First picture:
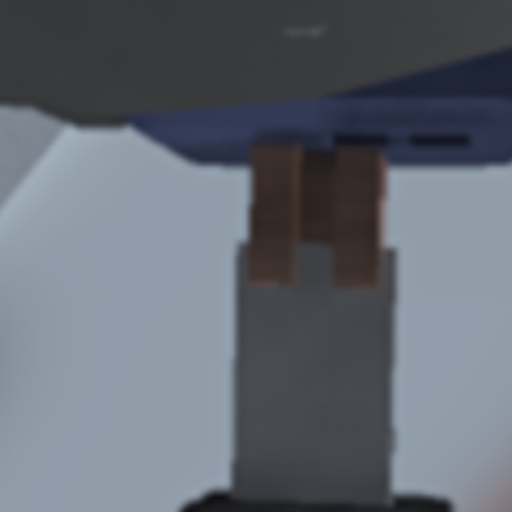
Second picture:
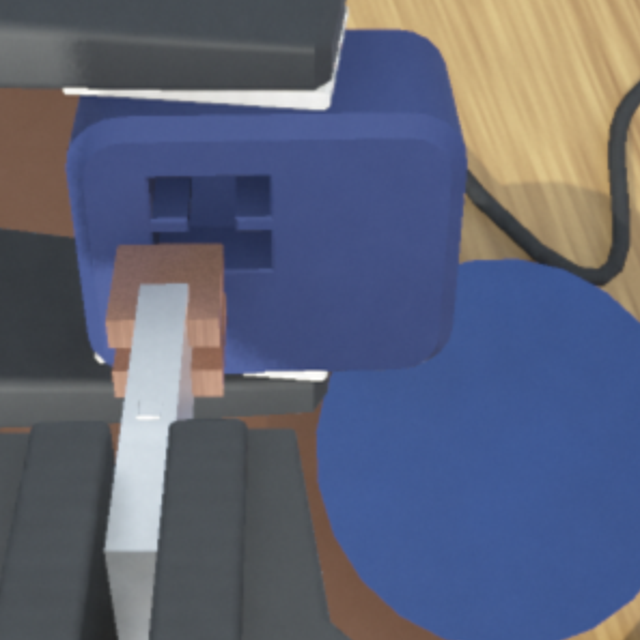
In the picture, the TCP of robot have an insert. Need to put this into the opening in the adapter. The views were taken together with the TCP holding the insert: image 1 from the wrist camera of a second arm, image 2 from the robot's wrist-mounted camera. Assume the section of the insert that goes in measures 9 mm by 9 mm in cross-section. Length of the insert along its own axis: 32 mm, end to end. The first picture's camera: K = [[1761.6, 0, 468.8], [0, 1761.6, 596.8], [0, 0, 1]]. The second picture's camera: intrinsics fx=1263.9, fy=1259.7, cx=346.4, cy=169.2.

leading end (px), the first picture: [321, 151]
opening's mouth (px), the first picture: [398, 142]
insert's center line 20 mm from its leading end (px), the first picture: [314, 435]
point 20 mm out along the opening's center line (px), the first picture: [399, 419]
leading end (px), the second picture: [173, 280]
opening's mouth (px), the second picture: [211, 226]
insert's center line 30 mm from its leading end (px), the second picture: [144, 573]
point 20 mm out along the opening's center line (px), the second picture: [203, 392]
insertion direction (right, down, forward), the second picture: [-0.06, -0.58, 0.82]
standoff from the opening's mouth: 0.0010 m
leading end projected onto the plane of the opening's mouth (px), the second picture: [174, 273]
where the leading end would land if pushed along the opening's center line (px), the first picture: [321, 136]
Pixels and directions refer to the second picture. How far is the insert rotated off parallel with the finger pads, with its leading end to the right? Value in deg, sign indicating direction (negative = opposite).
0
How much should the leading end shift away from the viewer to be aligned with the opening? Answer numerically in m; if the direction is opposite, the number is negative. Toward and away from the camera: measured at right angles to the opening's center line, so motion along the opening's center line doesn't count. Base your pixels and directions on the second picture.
-0.0056
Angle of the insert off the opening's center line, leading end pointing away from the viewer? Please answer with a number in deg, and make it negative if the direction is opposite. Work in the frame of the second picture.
-2
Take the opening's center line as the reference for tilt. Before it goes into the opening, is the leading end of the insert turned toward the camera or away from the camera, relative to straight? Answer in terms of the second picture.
toward
